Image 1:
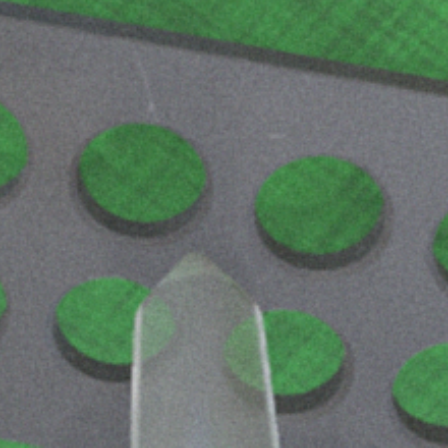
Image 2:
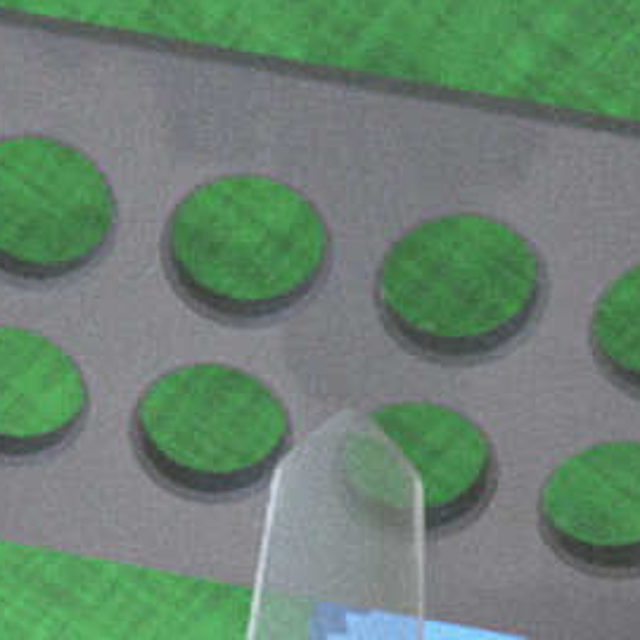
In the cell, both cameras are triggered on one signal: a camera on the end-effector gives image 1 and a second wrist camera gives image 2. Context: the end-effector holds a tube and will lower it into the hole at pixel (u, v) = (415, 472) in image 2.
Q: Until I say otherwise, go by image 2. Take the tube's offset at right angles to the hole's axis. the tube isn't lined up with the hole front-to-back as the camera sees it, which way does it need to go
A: back, away from the camera
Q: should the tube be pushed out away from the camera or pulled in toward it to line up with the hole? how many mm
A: pushed out away from the camera, 11.8 mm
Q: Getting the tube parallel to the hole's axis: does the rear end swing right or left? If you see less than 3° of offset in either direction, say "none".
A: right
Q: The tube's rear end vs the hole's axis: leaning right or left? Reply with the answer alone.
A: left
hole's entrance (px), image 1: x=140, y=185
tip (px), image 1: x=195, y=265
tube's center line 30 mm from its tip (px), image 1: x=201, y=389
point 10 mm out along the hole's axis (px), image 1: x=135, y=218
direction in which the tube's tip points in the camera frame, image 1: [0.02, -0.33, 0.94]
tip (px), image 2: x=353, y=422
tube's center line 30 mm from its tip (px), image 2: x=341, y=566
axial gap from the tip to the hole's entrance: 5.0 mm
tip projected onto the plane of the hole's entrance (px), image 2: x=352, y=402
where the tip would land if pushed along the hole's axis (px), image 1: x=196, y=247
